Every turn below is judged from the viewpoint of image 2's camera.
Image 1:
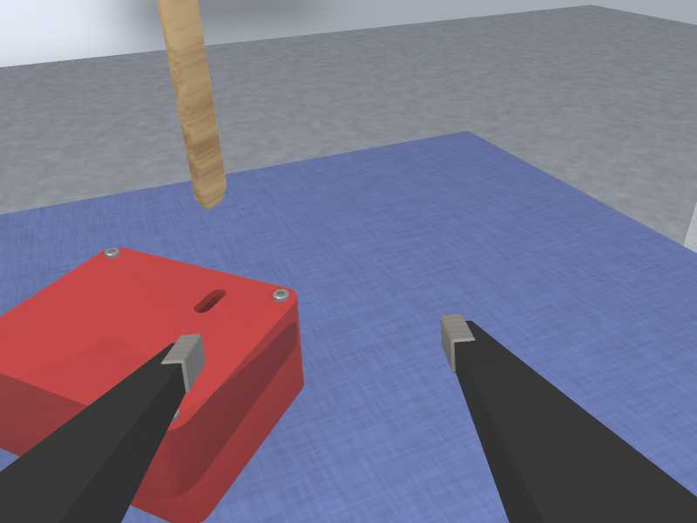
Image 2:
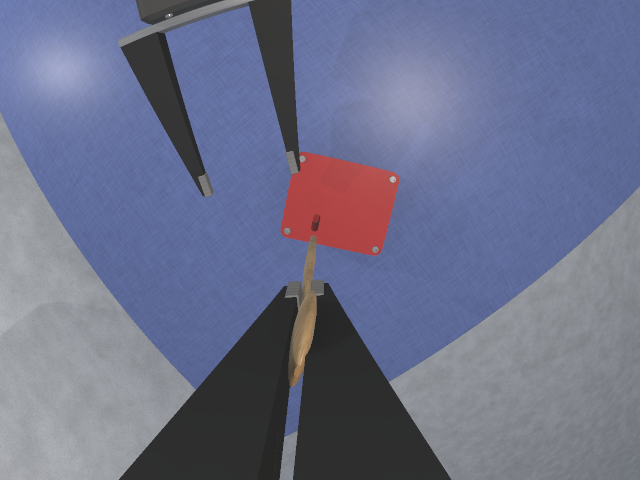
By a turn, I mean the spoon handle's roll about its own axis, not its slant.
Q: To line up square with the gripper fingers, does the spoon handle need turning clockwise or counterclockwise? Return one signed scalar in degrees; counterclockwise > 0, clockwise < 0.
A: 21
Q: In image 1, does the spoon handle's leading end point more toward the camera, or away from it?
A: away
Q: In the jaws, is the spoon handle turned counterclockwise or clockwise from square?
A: clockwise
